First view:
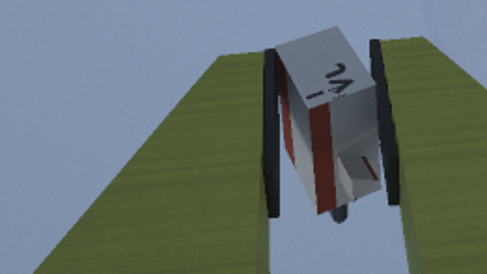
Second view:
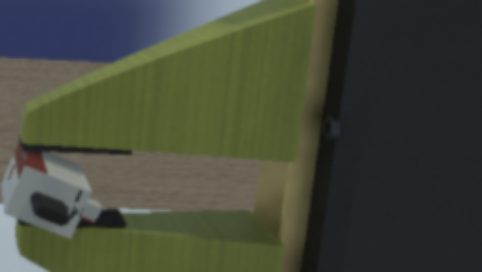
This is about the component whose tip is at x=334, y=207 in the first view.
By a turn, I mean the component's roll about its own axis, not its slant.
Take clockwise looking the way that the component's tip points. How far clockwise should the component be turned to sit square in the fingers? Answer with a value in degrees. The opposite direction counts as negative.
19
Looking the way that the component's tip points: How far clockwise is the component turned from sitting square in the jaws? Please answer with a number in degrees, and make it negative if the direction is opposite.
-19
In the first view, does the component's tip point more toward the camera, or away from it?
away
